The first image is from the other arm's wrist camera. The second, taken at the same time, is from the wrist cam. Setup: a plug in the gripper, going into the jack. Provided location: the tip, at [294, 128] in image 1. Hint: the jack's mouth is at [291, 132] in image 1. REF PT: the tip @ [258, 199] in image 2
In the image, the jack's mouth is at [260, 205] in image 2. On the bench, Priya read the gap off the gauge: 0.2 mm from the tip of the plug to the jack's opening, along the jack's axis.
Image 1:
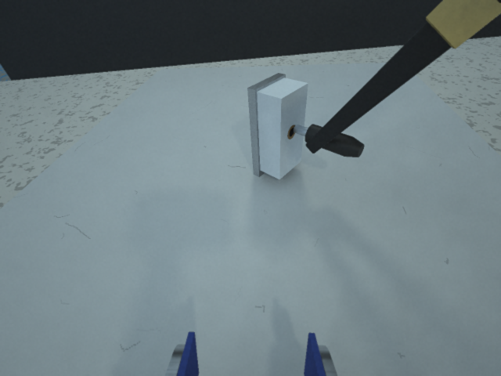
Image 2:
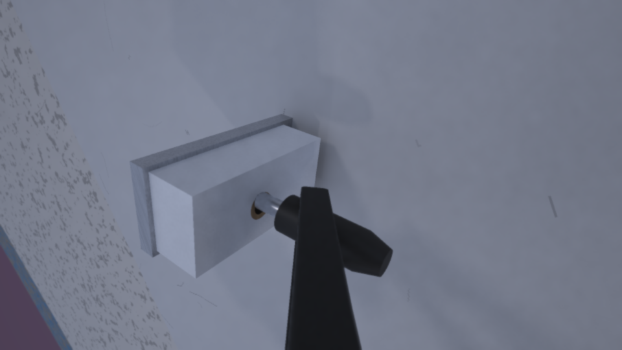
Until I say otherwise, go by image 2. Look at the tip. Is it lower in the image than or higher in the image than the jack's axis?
Higher
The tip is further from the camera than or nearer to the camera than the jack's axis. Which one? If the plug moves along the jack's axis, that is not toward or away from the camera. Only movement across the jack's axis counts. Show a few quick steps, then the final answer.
Image 2: tip at [258, 199], jack at [260, 205]
Image 1: tip at [294, 128], jack at [291, 132]
Let g be the gap along the axis, d the offset away from image 2's camera, and s the offset downward in image 2
s ≈ -1.5 mm
In image 2 it looks -1.5 mm out along the axis: 0.84 g + 0.54 d = -1.5
In image 1 it looks -2.9 mm across the axis (down is positive): 1.0 d - 0.09 s = -2.9
Solving: g = 0.2 mm, d = -3.0 mm
Final answer: Nearer
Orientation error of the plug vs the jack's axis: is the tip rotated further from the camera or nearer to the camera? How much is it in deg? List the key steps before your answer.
If it were straight, the plug would be seen about 57° from end-on
It's seen about 57° from end-on
Its rear end leans 57 - 57 = 0°
Final answer: 0°
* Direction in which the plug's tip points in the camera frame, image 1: [-0.75, -0.41, 0.52]
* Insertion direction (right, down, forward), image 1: [-0.75, -0.41, 0.52]
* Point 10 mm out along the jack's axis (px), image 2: [285, 218]
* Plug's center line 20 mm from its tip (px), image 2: [312, 225]
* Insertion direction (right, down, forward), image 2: [-0.82, -0.35, 0.46]
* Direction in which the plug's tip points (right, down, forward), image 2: [-0.82, -0.35, 0.46]
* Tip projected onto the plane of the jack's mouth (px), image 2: [258, 198]
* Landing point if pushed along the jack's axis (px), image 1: [294, 128]
